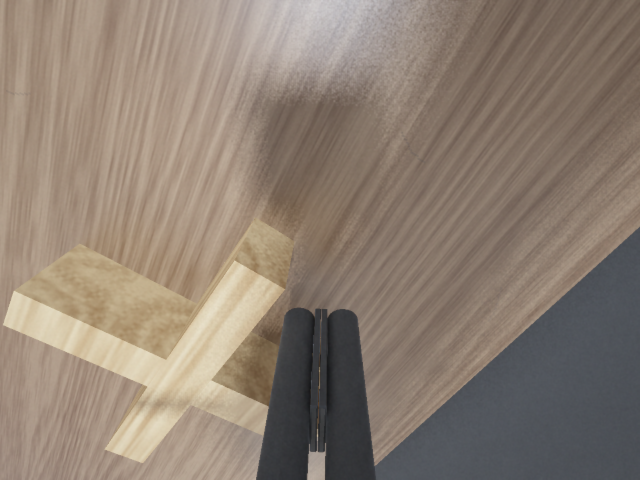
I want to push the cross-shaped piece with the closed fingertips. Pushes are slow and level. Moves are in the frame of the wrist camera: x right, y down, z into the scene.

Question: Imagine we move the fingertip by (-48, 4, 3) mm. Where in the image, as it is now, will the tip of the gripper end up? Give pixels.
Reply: (192, 336)

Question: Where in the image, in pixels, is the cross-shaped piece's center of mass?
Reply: (194, 351)

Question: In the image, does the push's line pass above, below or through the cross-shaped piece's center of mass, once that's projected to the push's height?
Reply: Above it

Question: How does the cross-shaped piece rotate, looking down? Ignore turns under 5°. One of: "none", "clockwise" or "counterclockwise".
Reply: counterclockwise
